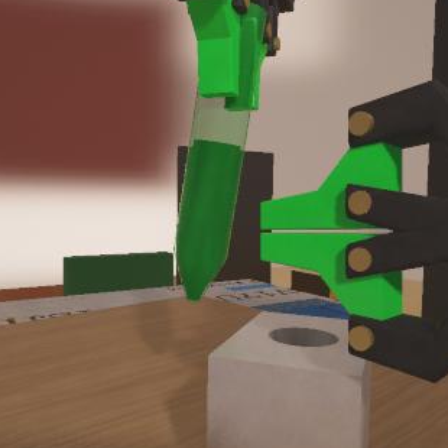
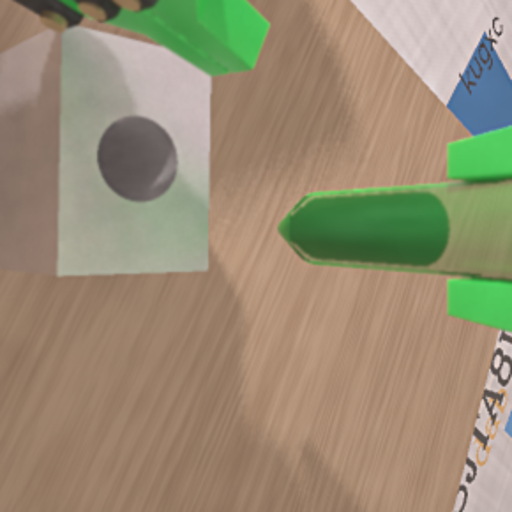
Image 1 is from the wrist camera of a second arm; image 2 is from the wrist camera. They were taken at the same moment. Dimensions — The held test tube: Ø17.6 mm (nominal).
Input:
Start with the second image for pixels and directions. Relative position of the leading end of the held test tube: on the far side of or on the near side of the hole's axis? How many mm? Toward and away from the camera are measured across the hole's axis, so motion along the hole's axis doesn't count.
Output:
far side, 36.9 mm
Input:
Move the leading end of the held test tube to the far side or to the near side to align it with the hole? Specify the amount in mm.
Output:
near side, 36.9 mm
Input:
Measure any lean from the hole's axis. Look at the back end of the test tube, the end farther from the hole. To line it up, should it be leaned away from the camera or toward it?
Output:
Away
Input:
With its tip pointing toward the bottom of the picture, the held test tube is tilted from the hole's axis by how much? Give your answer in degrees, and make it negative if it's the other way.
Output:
1
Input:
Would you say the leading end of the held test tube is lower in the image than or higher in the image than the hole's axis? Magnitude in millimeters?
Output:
lower, 18.4 mm
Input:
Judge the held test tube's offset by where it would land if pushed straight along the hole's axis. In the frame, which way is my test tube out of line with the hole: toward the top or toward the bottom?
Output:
bottom
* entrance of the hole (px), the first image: (302, 336)
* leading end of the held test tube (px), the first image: (192, 301)
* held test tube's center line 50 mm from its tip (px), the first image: (216, 148)
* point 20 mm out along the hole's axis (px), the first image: (305, 263)
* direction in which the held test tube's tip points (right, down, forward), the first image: [-0.15, 0.98, 0.11]
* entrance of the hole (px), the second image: (139, 159)
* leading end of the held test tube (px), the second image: (284, 228)
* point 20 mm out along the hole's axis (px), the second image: (189, 151)
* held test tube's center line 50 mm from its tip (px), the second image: (417, 229)
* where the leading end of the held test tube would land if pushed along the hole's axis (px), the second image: (276, 228)
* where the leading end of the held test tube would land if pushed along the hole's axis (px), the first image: (192, 311)
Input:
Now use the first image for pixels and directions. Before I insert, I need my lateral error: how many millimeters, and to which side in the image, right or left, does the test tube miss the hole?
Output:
32.9 mm, left
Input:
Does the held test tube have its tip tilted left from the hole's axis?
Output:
yes
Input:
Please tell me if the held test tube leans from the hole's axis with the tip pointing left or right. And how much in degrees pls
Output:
left, 8°
